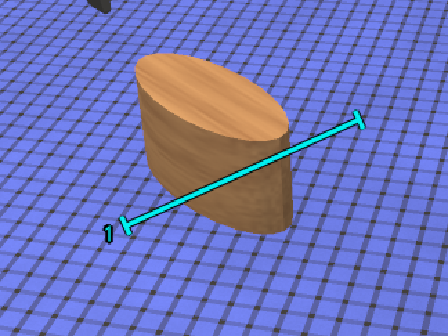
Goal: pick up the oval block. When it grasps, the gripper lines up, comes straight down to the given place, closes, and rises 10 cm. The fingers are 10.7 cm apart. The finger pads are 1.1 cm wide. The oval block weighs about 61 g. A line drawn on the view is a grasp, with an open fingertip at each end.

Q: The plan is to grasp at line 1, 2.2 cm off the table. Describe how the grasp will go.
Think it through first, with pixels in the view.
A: Open fingertips: (125, 225) and (359, 119)
Way in: clear.
The fingers overlap it by 1.9 cm from their tips.
Width at the pads: 2.9 cm
Once gripped, the pads press on it about 20° from head-on.
Weight: about 61 g
Center of mass: (212, 139), 2.9 cm horizontally from the middle of where it's gripped
The pads can hold that.
Answer: It's held firmly, and lifts cleanly.
